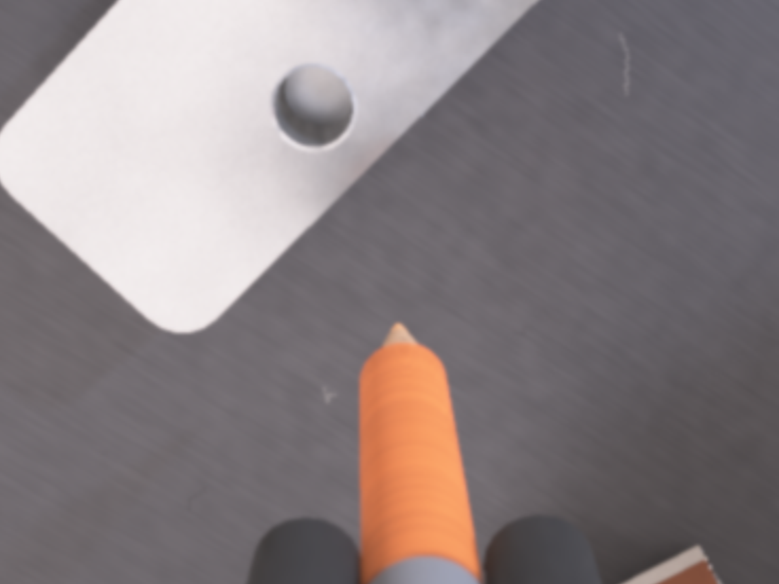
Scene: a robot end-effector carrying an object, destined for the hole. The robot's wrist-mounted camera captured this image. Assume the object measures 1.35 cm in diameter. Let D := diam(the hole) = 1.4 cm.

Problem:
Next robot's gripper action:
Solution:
Shift the object 14.6 mm left and 37.2 mm up in the image. Then slide it straight in.
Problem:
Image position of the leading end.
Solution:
(397, 327)
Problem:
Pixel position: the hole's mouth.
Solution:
(313, 107)
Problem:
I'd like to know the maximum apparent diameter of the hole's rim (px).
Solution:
82
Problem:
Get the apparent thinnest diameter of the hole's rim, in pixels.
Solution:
79
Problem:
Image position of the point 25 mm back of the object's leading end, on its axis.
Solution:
(402, 377)
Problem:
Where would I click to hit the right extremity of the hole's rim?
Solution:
(353, 107)
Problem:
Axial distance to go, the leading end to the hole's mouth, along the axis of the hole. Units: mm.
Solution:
Unclear from nearly end-on: roughly 0 to 24 mm. A look from the side would settle it.
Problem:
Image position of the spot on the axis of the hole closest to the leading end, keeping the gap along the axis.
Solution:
(310, 115)
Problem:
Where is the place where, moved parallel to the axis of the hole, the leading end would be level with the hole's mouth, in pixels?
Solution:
(397, 312)
